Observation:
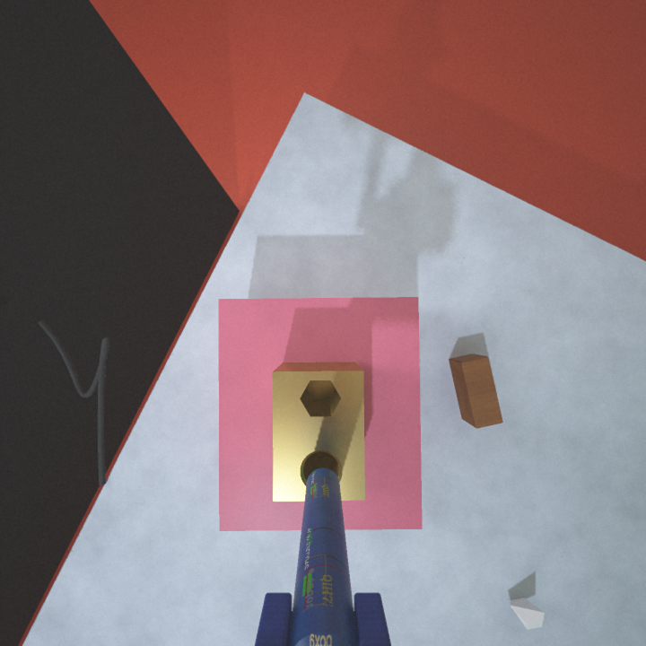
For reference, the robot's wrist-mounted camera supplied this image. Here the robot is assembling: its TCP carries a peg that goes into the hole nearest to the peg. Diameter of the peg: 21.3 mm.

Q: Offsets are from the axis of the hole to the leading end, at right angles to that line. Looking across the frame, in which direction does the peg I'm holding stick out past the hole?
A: To the right.

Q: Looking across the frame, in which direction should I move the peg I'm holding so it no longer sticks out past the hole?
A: To the left.

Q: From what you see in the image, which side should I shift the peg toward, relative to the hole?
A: The left

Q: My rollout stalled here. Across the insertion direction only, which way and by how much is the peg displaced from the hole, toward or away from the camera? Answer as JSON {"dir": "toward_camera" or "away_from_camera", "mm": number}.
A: {"dir": "away_from_camera", "mm": 5}

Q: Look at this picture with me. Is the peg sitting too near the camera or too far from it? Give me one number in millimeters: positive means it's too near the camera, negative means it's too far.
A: -5 mm
